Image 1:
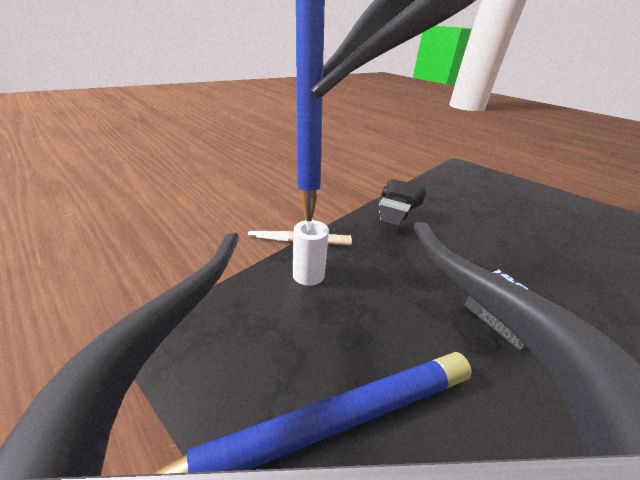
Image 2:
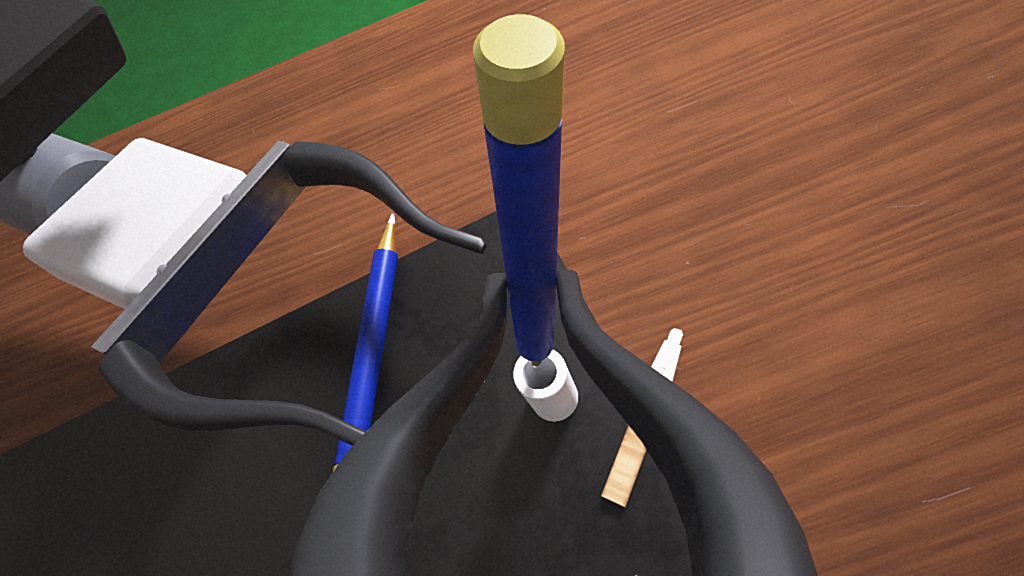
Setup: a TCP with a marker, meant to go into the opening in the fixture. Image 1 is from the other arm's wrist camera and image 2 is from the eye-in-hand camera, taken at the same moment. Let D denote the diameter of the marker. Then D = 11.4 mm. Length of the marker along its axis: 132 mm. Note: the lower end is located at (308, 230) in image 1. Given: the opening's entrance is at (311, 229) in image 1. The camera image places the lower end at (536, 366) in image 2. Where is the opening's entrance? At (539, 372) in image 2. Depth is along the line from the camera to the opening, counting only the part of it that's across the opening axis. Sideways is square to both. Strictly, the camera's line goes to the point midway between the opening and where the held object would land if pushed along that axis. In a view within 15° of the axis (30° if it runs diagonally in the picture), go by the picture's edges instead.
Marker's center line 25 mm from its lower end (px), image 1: (309, 183)
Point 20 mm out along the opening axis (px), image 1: (313, 194)
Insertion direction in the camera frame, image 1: [-0.07, 0.82, 0.57]
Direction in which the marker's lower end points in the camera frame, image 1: [-0.02, 0.91, 0.42]
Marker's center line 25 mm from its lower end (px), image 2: (534, 341)
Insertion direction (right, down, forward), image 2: [0.22, 0.44, 0.87]
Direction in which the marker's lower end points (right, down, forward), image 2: [0.04, 0.43, 0.90]
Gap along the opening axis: 0.3 mm
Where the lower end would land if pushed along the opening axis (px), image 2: (536, 366)
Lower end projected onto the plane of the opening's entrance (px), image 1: (308, 230)
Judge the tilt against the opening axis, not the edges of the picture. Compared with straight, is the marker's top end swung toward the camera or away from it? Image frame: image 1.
The top end is swung away from the camera.
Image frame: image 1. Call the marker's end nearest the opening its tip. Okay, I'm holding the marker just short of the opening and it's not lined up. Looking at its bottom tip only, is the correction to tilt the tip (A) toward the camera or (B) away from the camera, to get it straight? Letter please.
B
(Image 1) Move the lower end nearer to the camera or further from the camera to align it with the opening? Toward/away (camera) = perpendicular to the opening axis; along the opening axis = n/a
Further
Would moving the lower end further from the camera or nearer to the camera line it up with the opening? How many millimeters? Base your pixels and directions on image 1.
Further, 1.8 mm
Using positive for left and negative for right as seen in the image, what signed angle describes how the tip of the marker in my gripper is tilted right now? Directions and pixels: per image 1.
-2.6°
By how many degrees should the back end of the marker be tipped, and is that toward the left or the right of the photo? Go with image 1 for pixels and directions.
2.6°, toward the right.
